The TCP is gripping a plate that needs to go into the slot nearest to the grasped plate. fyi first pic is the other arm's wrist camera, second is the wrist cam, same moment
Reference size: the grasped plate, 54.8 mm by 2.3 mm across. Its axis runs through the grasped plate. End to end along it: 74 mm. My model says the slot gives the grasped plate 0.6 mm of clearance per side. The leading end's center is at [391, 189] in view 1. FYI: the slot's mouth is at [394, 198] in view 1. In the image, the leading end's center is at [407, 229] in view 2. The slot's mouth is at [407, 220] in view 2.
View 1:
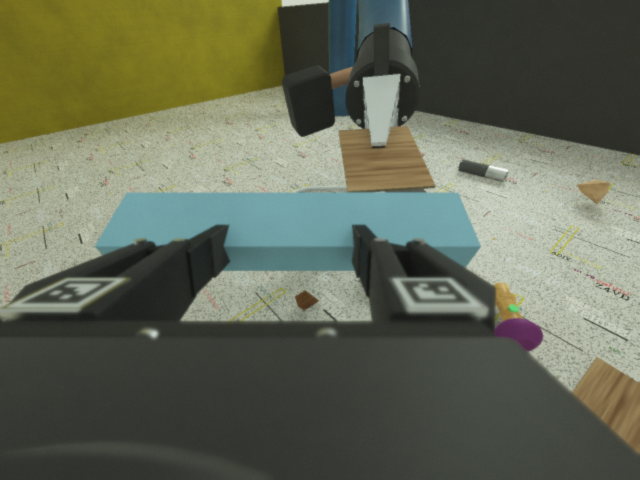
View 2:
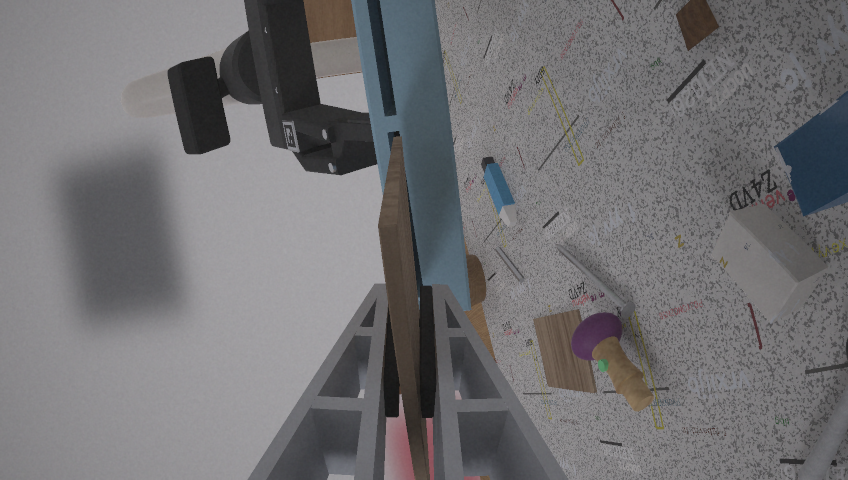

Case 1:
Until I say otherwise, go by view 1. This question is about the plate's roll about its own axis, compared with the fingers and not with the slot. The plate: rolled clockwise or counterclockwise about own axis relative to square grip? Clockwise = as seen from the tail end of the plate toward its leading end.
counterclockwise

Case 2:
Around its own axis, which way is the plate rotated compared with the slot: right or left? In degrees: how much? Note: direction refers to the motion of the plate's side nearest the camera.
left, 3°

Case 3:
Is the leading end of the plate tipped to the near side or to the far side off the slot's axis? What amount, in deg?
near side, 2°

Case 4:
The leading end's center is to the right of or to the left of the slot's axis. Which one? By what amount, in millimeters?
left, 0.5 mm

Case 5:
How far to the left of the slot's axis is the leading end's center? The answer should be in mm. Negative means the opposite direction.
+0.5

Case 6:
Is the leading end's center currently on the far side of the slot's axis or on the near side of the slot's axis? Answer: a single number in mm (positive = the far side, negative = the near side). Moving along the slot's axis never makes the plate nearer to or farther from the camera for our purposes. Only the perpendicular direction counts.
+0.2

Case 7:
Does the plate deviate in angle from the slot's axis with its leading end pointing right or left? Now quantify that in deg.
right, 3°

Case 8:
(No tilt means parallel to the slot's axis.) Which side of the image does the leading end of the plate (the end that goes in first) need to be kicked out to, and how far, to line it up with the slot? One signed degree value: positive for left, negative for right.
3°
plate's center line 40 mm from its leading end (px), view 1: [380, 153]
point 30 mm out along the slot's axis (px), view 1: [387, 167]
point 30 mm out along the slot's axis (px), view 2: [402, 263]
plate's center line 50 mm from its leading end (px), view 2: [408, 318]
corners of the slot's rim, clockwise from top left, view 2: [387, 132], [399, 130], [424, 296], [414, 297]
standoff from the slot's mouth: 8.4 mm
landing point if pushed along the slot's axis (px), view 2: [408, 219]
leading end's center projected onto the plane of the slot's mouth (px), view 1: [393, 199]

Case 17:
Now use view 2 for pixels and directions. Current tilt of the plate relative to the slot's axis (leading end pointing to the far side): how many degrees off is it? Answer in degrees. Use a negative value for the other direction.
+3

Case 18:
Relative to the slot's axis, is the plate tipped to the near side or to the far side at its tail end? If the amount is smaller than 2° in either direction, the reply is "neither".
near side
